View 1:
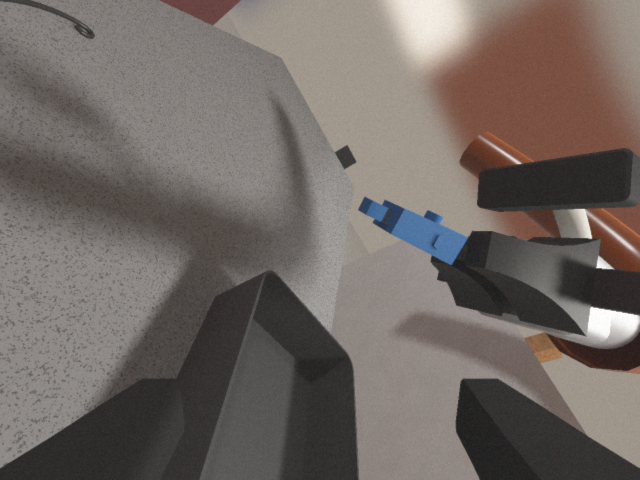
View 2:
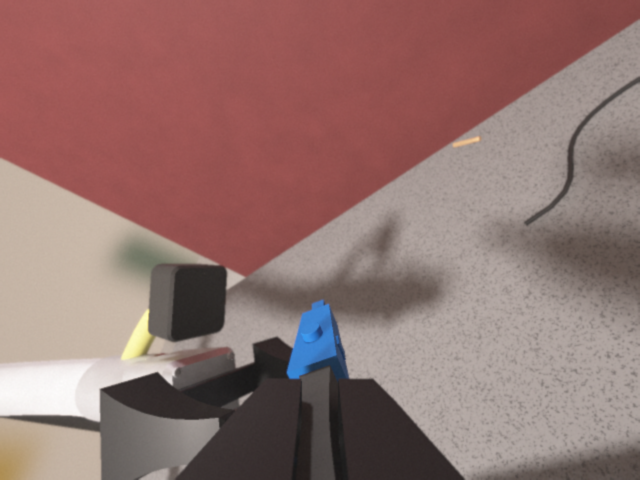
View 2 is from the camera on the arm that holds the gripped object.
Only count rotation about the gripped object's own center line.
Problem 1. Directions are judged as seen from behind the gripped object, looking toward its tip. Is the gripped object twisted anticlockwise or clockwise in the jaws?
Anticlockwise
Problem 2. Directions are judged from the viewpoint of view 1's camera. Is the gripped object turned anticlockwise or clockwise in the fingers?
Clockwise
